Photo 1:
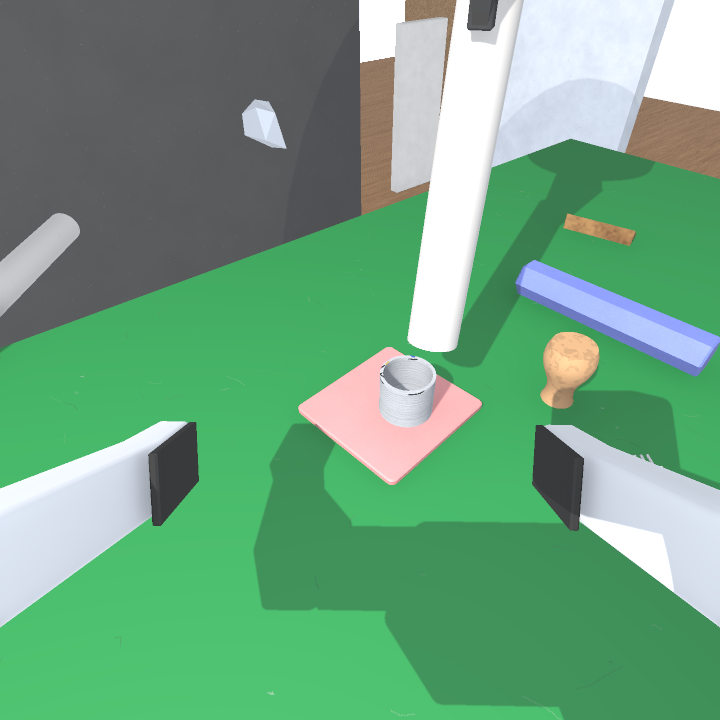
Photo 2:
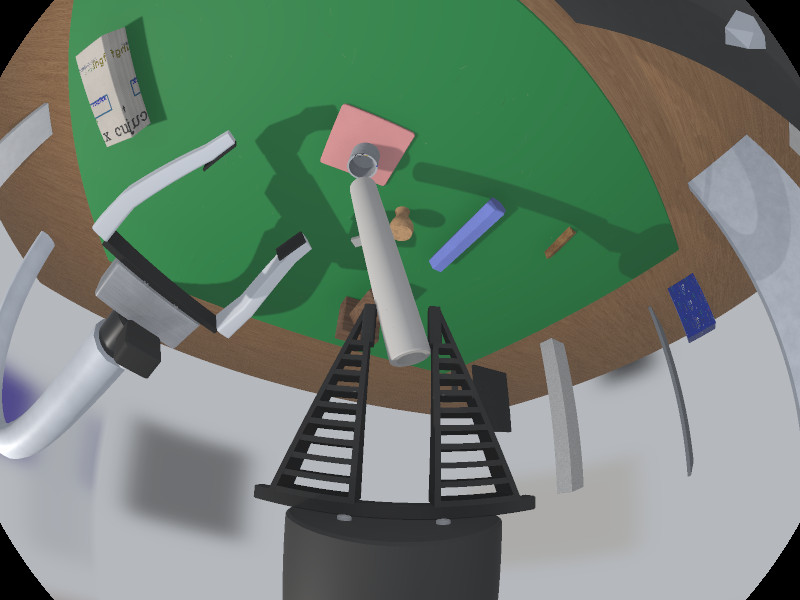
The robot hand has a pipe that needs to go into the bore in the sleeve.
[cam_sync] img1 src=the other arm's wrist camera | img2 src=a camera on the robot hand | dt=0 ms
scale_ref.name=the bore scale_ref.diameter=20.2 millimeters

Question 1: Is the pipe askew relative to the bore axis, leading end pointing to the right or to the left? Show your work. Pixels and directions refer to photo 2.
Leading end at (363, 187)
50 mm back along its center line: (375, 233)
If it were straight, that would be at (352, 234)
The difference has a component of 22.5 px to the right
At about 1.67 px/mm, that's 22.5 / 1.67 = 13.5 mm
Its rear end leans asin(13.5 / 50) = 16° that way, so its leading end points to the left
So: left
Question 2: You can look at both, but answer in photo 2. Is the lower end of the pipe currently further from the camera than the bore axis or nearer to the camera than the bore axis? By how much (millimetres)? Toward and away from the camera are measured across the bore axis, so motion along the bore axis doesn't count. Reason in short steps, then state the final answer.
Photo 2: leading end at (363, 187), bore at (362, 166)
Photo 1: leading end at (432, 341), bore at (407, 373)
Let g be the gap along the axis, d the offset away from photo 2's camera, and s the offset to the right in photo 2
s ≈ 4.5 mm
In photo 2 it looks 14.6 mm out along the axis: 0.51 g + 0.86 d - 0.02 s = 14.6
In photo 1 it looks 12.9 mm out along the axis: 0.74 g - 0.32 d + 0.59 s = 12.9
Solving: g = 16.9 mm, d = 7.1 mm
So: further, 7.1 mm
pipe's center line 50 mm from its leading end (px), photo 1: (454, 207)
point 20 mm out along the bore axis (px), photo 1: (410, 334)
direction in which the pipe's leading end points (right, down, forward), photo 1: [-0.09, 0.90, 0.43]
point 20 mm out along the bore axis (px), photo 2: (358, 180)
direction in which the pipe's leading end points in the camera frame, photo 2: [-0.24, -0.82, 0.52]
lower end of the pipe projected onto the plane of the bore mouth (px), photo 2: (365, 175)
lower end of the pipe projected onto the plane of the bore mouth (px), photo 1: (428, 373)
